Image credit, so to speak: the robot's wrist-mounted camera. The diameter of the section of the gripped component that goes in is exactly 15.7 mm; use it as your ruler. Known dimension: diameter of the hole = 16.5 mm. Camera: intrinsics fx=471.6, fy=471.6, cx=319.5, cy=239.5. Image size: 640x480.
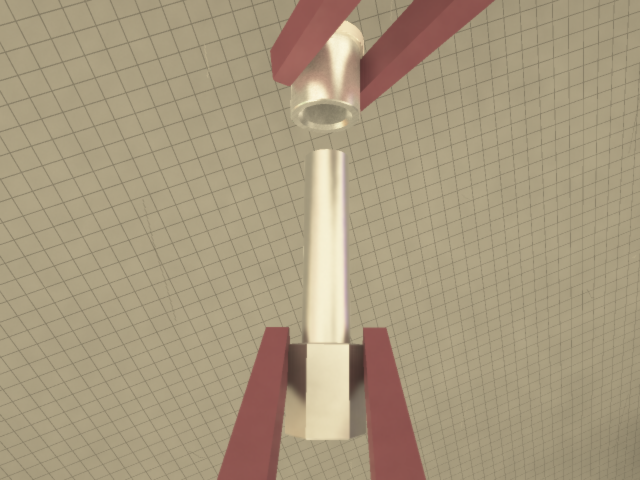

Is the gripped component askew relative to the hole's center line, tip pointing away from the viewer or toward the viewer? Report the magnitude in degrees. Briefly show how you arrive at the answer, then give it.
If it were straight, the gripped component would be seen about 67° from end-on
It's seen about 65° from end-on
Its back end leans 67 - 65 = 2° toward the viewer, so its tip points away from the viewer
So: 2° away
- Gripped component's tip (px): [326, 159]
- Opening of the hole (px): [325, 117]
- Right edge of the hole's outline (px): [348, 117]
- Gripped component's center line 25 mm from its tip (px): [326, 226]
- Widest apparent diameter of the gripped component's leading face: 44 px
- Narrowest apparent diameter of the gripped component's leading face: 19 px
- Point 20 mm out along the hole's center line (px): [324, 170]
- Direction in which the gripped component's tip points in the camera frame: [0.01, -0.96, 0.26]
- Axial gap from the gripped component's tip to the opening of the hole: 15.1 mm
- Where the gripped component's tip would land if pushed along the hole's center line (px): [327, 120]
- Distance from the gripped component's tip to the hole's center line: 2.0 mm
